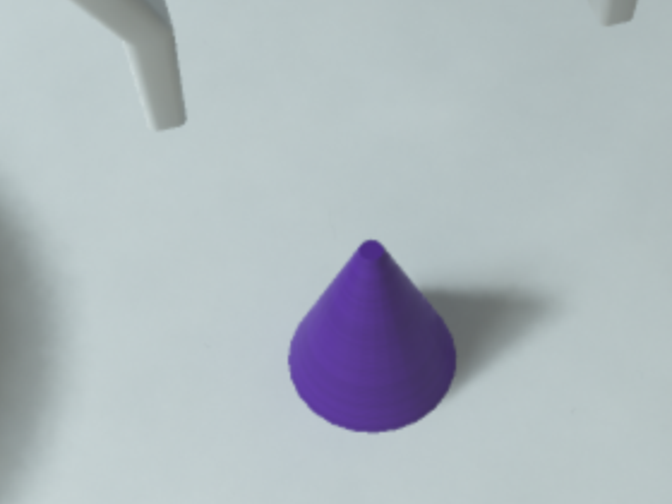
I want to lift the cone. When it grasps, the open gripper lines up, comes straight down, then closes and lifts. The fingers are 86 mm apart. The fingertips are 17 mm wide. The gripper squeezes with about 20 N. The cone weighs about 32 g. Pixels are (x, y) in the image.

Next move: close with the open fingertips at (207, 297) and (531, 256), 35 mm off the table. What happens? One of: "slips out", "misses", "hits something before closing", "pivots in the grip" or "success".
success
